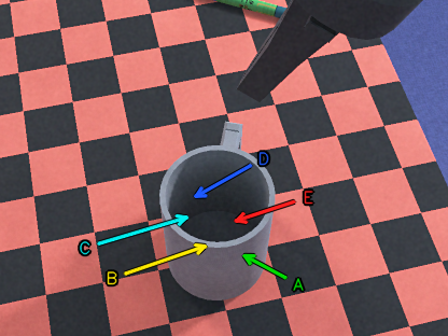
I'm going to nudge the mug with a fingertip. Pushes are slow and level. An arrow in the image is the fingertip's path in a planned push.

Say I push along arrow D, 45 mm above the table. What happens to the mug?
It slides, and turns counterclockwise by about 20° (seen from above).
